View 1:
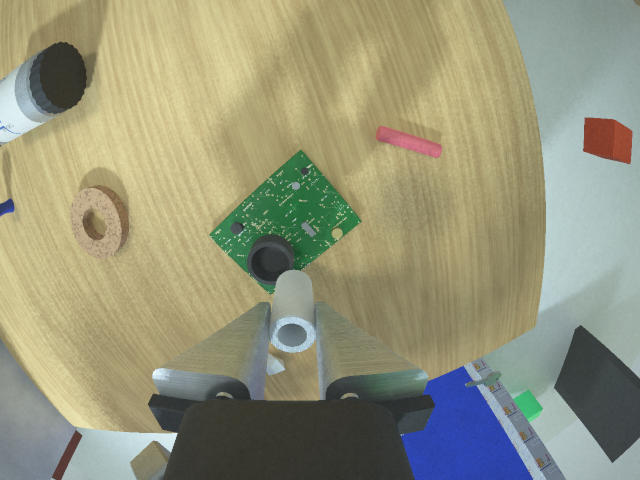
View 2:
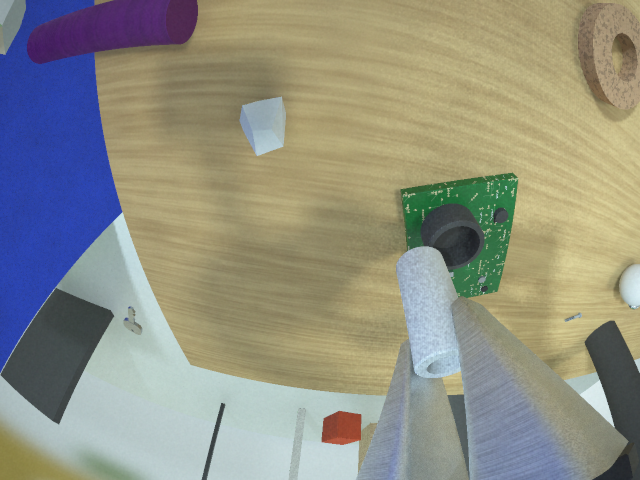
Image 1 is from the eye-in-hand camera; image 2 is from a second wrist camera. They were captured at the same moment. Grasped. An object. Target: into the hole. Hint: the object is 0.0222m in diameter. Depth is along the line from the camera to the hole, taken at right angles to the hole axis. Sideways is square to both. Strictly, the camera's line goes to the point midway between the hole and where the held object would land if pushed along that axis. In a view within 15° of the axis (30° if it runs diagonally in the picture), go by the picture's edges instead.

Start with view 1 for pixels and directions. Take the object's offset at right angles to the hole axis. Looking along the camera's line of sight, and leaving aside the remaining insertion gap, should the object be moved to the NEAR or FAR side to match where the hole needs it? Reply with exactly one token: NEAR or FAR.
NEAR

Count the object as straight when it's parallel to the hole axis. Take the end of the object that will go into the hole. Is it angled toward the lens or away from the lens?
Away from the lens

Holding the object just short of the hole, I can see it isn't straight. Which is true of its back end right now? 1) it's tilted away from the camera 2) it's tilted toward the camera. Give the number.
2

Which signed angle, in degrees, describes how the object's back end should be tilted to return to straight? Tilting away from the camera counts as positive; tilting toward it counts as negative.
+2°

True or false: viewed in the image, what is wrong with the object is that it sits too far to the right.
True

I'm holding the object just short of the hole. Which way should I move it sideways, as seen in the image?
Left.

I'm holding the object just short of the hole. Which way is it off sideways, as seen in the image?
Right.
